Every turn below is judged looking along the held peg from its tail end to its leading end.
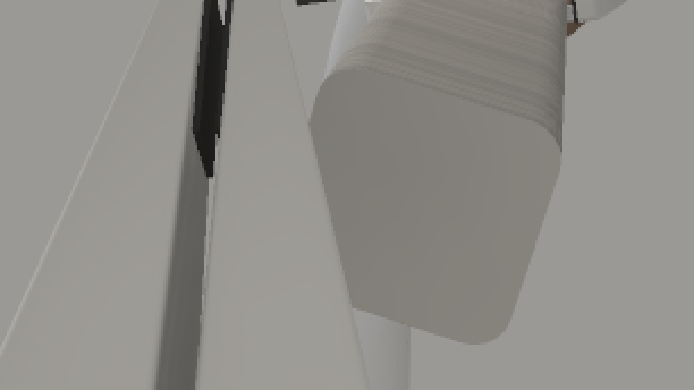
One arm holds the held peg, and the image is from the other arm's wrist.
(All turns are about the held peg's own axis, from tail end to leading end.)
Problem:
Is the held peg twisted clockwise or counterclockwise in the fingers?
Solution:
Counterclockwise
